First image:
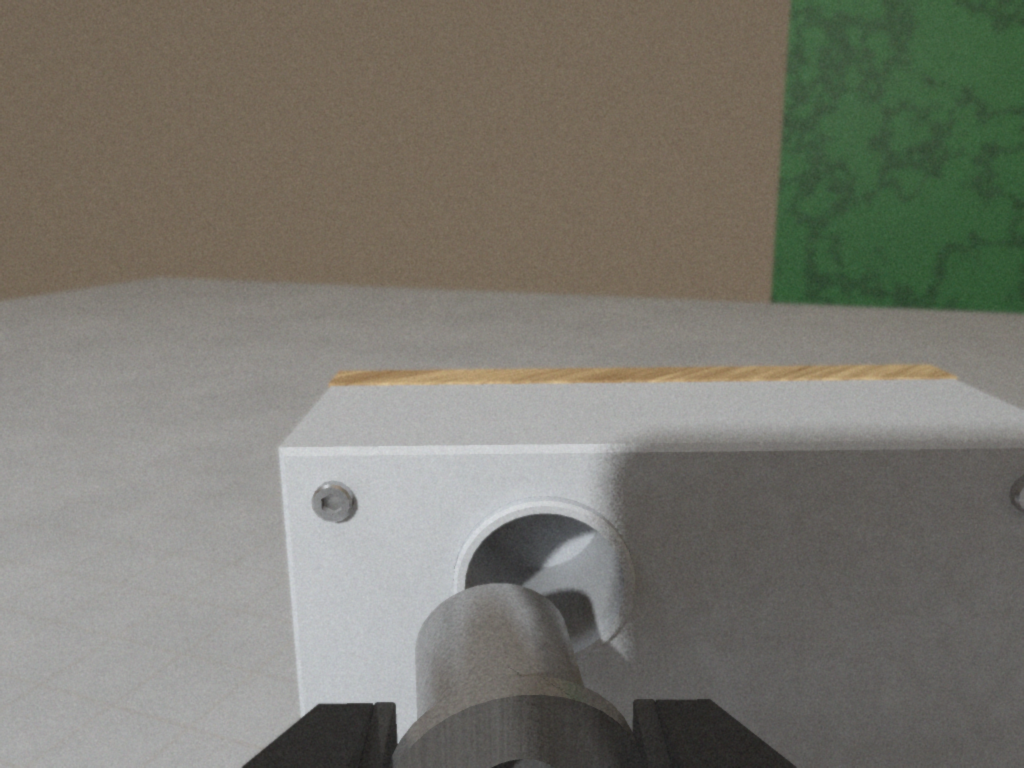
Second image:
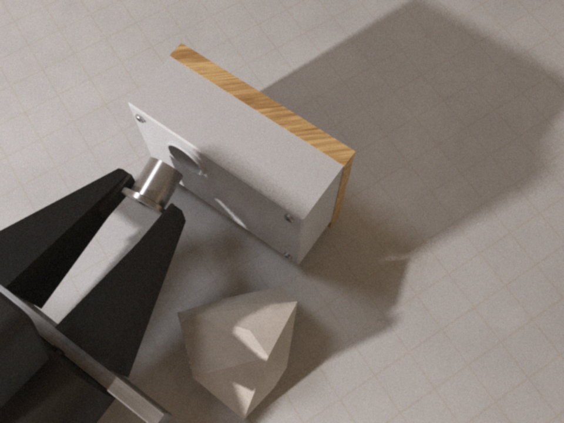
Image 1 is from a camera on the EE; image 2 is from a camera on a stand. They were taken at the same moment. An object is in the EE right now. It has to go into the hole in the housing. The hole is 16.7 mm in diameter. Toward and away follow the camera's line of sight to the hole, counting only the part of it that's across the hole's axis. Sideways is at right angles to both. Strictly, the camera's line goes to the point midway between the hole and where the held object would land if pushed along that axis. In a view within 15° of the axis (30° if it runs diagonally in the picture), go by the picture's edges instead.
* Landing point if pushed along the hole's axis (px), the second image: (175, 156)
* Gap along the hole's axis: 5.7 mm
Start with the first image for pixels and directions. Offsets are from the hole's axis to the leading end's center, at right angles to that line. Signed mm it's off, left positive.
5.4 mm
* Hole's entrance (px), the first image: (544, 587)
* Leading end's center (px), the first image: (492, 648)
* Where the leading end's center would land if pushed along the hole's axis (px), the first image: (493, 617)
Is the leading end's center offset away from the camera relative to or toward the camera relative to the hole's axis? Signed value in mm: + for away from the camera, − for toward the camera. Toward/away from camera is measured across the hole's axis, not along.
3.3
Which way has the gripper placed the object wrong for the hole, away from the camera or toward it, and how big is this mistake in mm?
Away from the camera, 3.3 mm.
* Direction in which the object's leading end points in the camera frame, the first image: [-0.13, -0.37, 0.92]
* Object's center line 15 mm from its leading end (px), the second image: (147, 199)
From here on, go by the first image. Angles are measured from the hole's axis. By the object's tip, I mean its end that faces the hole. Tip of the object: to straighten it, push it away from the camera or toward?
Away
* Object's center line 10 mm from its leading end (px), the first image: (505, 724)
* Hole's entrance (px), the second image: (184, 159)
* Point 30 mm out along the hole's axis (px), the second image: (135, 217)
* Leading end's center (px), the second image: (166, 167)
